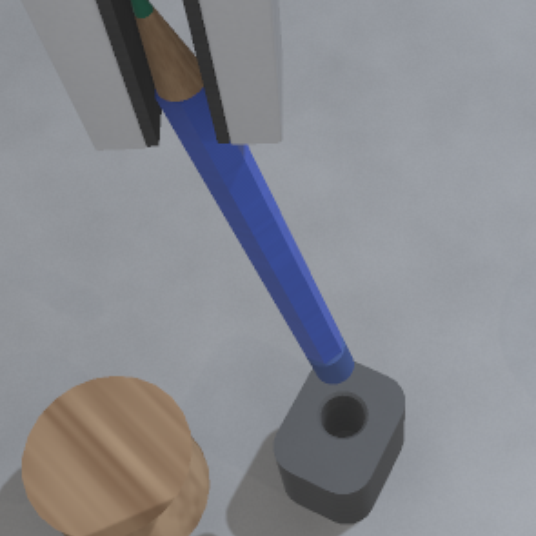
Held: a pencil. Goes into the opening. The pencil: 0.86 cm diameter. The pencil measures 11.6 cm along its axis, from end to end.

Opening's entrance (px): (342, 415)
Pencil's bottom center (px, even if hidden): (335, 367)
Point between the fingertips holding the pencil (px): (191, 100)
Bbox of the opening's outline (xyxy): [320, 394, 364, 436]
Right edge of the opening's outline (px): (364, 412)
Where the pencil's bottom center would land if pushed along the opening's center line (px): (342, 428)
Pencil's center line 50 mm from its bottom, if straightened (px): (323, 255)

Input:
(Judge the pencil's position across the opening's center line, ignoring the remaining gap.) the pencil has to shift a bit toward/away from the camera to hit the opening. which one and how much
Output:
away, 3.4 mm

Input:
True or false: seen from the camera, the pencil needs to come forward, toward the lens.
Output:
False

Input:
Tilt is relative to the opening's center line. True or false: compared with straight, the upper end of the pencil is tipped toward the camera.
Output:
False

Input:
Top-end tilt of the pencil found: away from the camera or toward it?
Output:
The top end is tilted 2° away from the camera.

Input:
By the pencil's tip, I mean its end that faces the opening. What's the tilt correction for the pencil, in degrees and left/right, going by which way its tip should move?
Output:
10° left

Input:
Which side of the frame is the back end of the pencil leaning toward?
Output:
Left
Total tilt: 10 degrees
